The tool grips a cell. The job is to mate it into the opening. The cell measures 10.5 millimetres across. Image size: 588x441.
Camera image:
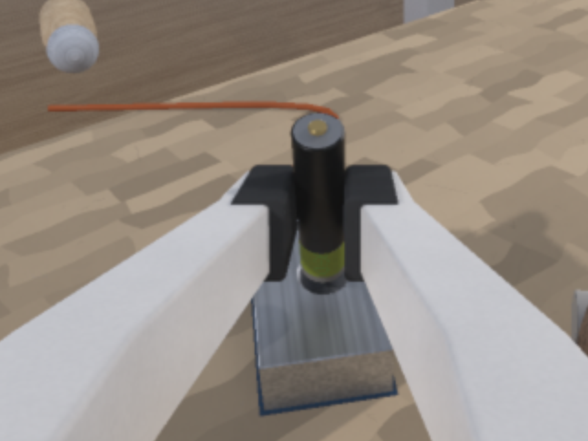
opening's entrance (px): (323, 272)
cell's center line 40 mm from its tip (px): (318, 144)
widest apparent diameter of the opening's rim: 50 px
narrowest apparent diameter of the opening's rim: 39 px
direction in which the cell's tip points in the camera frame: [0.00, 0.74, 0.67]
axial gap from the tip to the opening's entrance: 8.8 mm
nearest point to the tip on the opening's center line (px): (323, 248)
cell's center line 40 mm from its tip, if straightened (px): (318, 132)
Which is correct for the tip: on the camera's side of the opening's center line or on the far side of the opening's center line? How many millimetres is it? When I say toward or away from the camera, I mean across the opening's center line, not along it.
camera's side, 4.6 mm
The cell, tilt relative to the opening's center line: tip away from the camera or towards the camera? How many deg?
away, 5.2 degrees
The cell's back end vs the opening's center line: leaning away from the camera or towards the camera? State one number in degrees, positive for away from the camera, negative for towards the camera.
-5.2
